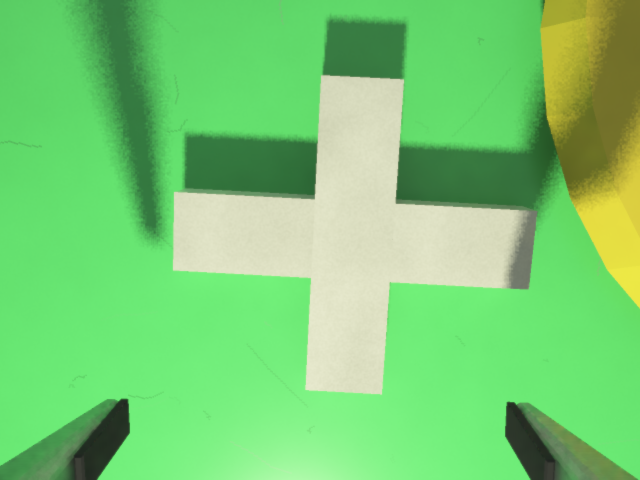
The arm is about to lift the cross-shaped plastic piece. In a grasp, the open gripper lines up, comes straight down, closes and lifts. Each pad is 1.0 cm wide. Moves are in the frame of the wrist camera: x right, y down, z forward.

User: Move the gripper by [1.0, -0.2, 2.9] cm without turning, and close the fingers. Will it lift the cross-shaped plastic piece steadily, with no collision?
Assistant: Yes.
